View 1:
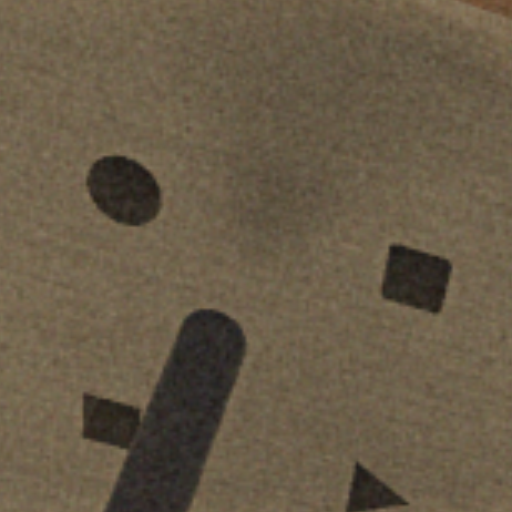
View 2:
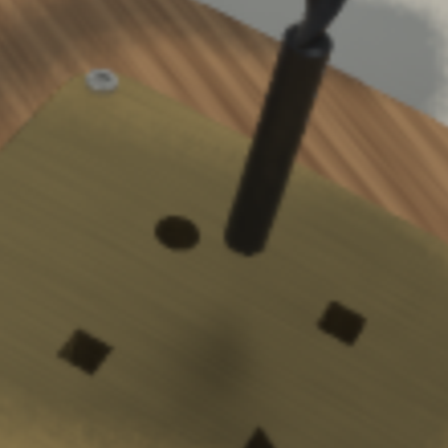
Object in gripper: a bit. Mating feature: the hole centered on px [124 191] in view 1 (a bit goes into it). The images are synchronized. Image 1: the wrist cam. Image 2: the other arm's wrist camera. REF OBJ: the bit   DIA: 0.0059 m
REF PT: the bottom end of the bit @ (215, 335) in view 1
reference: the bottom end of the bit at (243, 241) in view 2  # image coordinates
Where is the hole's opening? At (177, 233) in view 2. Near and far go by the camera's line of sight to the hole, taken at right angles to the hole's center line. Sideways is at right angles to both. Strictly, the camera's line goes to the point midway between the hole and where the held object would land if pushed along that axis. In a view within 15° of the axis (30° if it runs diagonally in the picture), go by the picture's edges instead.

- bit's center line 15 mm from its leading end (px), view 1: (176, 435)
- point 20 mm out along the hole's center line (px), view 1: (63, 312)
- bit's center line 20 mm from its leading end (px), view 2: (278, 134)
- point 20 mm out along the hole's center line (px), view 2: (204, 133)
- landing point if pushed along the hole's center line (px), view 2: (227, 290)
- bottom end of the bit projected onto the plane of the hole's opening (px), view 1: (238, 274)
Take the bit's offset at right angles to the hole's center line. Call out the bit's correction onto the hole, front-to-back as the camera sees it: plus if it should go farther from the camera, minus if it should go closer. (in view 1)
-1.8 mm
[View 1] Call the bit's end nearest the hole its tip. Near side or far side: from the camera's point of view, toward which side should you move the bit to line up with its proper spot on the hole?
Near side
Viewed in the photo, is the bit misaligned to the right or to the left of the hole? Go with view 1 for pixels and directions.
Right
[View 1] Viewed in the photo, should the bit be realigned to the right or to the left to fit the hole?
Left
